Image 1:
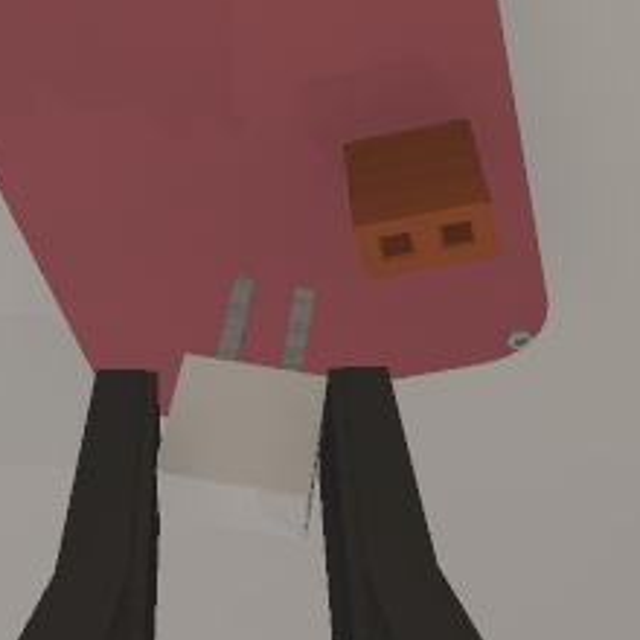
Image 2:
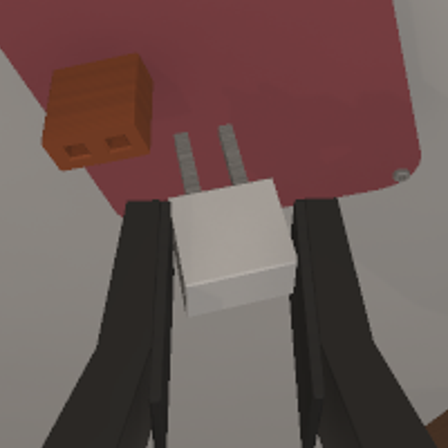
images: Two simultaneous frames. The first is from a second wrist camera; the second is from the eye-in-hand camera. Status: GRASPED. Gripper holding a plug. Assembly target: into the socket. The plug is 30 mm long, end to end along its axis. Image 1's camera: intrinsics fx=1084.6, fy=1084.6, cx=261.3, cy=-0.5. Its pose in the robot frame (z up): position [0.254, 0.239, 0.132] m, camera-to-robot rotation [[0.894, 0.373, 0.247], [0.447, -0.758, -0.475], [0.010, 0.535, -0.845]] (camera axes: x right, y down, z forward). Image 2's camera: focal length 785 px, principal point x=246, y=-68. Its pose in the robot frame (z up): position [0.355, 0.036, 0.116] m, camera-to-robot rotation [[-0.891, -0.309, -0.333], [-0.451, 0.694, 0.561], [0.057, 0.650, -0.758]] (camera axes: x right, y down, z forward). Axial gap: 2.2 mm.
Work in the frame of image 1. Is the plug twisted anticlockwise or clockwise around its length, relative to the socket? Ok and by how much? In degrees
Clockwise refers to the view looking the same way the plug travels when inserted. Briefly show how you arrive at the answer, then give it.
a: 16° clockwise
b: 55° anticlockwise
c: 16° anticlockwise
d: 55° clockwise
Across its tip, its midline runs from x=236, y=283 to x=314, y=295
Matched to the socket, that would run from x=237, y=290 to x=313, y=287
So it's rolled about 16° clockwise
=> a
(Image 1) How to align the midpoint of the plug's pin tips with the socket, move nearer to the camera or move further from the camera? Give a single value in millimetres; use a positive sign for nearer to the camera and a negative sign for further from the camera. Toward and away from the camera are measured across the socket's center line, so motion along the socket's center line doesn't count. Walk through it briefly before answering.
Image 1: tip at x=275, y=289, socket at x=427, y=241
Image 2: tip at x=203, y=133, socket at x=96, y=148
Let g be the gap along the axis, d the offset away from image 1's camera, and s the offset to the right in image 1
s ≈ -20.4 mm
In image 1 it looks 2.8 mm out along the axis: 0.72 g + 0.7 d + 0.07 s = 2.8
In image 2 it looks -3.6 mm out along the axis: 0.83 g - 0.54 d + 0.16 s = -3.6
Solving: g = 2.1 mm, d = 3.9 mm
=> +3.9
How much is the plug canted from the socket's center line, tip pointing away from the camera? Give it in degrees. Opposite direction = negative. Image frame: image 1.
-2
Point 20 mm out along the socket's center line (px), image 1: x=452, y=368
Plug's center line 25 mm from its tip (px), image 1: x=239, y=464
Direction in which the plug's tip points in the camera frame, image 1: [0.17, -0.58, 0.80]
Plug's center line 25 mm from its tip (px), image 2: x=234, y=260
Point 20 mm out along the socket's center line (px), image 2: x=85, y=252
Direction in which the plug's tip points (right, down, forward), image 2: [-0.24, -0.58, 0.78]
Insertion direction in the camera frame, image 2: [-0.06, -0.65, 0.76]
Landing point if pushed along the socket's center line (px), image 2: x=202, y=123
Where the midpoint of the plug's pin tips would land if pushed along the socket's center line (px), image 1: x=274, y=276
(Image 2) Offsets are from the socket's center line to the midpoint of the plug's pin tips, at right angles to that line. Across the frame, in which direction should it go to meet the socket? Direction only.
left
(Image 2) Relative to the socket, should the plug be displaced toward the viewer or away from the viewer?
Away from the viewer
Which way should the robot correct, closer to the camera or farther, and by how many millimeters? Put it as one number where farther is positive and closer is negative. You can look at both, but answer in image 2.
+8.2 mm
